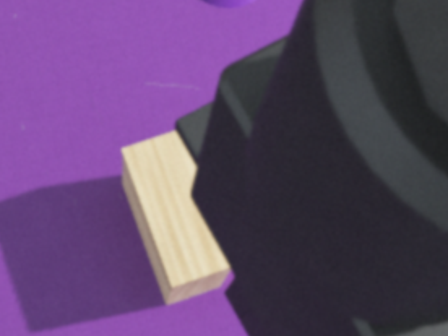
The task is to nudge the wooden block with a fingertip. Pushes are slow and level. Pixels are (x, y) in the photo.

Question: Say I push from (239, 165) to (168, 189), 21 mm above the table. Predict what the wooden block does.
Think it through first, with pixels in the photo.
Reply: In the photo, it goes mostly left.
The center of mass is at (173, 222).
The push's line passes above the center of mass.
Pushing left, above the center of mass, turns it counterclockwise.
Answer: It slides, and turns counterclockwise by about 20° (seen from above).
